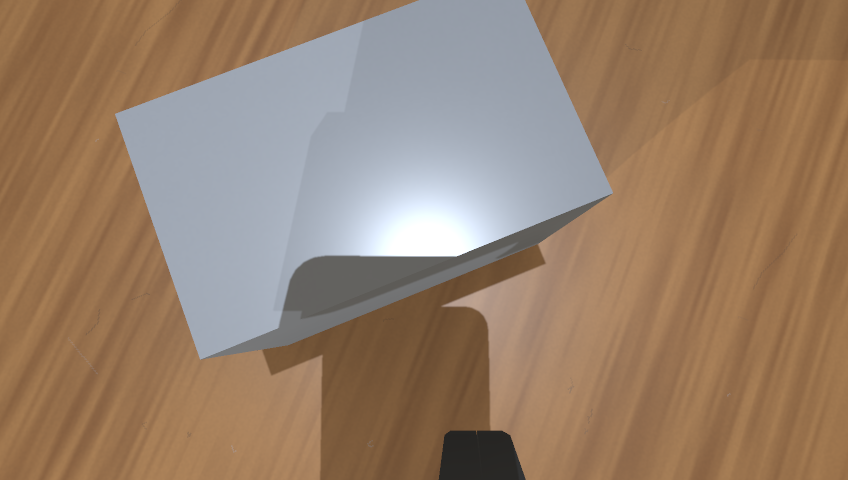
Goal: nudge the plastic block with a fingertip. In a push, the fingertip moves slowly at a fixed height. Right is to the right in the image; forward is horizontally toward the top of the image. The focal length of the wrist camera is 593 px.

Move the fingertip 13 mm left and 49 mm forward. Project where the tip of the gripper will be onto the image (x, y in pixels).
[404, 168]

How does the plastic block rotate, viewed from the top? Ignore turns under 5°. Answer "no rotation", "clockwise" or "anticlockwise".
anticlockwise

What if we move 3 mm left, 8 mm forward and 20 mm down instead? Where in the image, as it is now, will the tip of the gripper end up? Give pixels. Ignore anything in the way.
[453, 381]

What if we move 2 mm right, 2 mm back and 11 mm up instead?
[495, 466]

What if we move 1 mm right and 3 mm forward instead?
[481, 420]

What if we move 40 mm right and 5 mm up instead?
[717, 444]

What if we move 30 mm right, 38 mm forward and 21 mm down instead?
[601, 242]
